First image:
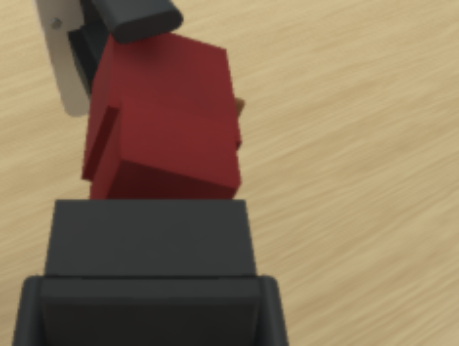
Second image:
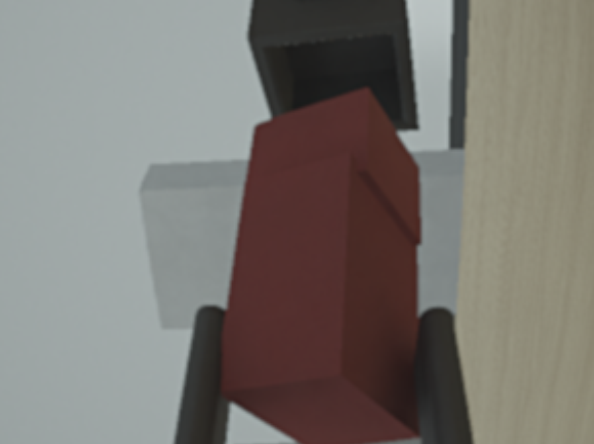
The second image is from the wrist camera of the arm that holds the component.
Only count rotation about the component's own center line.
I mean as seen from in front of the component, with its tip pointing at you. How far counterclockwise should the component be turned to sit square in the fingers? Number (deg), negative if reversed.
28
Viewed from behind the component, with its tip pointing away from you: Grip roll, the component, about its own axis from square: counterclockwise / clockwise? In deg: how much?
counterclockwise, 28°
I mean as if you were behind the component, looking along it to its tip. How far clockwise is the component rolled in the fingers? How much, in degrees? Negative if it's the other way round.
-28
